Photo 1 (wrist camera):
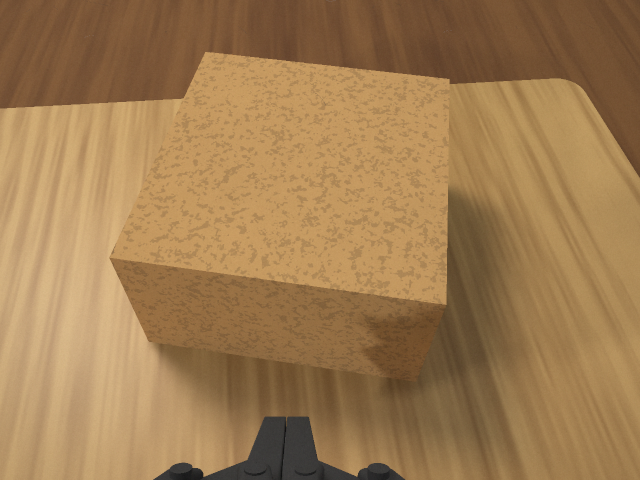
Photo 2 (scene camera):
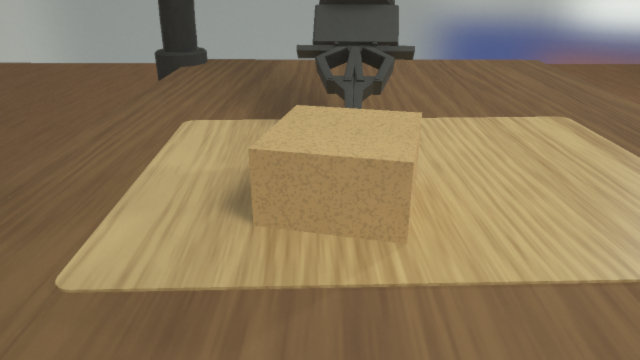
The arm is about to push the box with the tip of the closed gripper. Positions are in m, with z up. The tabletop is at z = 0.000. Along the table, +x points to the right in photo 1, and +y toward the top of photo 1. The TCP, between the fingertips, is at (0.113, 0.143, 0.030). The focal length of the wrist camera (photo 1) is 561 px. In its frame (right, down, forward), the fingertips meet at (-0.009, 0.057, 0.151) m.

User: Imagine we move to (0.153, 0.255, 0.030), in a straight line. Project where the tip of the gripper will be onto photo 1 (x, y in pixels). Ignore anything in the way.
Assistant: (397, 160)

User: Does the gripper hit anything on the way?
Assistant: Yes

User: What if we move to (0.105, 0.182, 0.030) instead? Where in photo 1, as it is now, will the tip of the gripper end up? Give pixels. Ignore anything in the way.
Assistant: (263, 325)

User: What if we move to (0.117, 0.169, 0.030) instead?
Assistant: (302, 362)

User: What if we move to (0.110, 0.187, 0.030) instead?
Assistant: (281, 312)

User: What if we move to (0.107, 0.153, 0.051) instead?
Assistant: (259, 386)

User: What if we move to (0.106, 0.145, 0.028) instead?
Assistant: (261, 446)
